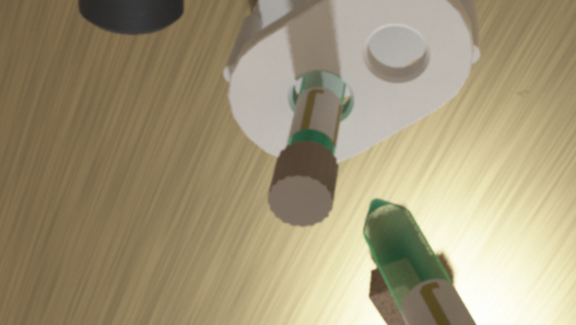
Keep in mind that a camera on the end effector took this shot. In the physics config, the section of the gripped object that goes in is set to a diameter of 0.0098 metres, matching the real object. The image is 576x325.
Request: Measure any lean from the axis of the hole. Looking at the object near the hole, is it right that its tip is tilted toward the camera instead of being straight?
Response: No
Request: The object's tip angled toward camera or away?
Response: away
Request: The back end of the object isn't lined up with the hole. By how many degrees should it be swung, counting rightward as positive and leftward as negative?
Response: -18.2°
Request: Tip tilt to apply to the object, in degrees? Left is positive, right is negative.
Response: -18.2°
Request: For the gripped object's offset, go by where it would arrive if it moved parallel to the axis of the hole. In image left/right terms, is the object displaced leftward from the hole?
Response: Yes
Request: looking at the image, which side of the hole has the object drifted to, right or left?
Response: left
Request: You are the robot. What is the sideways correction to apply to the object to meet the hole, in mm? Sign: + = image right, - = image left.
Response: +1.4 mm
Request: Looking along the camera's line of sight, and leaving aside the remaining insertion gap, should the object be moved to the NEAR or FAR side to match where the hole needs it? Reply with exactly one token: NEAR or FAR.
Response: NEAR
